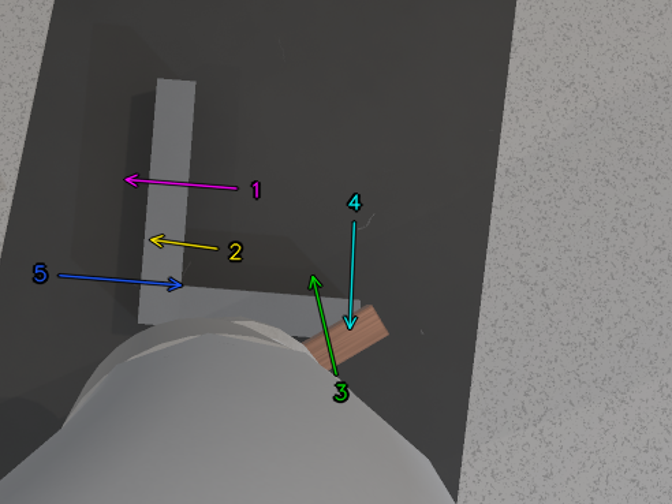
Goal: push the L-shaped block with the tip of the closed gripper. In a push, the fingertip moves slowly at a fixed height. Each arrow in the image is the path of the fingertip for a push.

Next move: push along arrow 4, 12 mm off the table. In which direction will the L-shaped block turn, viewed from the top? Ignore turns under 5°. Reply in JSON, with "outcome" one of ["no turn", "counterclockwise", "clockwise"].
{"outcome": "clockwise"}
